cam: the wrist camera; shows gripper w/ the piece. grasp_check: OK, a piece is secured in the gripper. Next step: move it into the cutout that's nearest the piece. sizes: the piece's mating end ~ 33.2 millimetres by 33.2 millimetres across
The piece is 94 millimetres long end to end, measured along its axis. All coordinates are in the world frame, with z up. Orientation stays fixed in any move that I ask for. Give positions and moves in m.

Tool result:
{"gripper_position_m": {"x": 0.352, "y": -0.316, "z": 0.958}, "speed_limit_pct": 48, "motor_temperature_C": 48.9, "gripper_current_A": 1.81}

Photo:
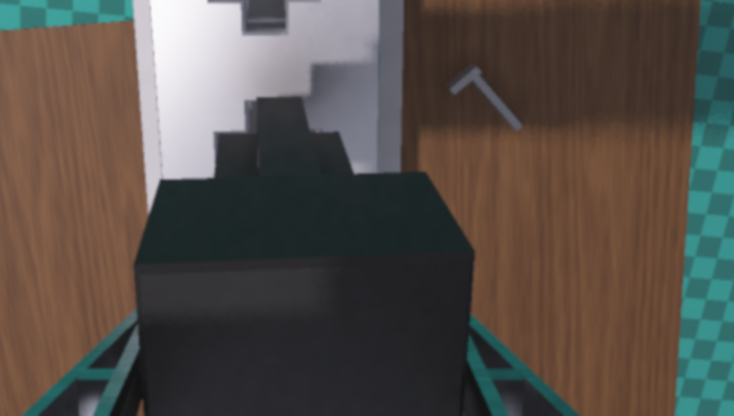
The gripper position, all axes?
{"x": 0.352, "y": -0.316, "z": 0.958}
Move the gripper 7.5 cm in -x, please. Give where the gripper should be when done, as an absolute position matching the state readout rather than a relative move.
{"x": 0.277, "y": -0.316, "z": 0.958}
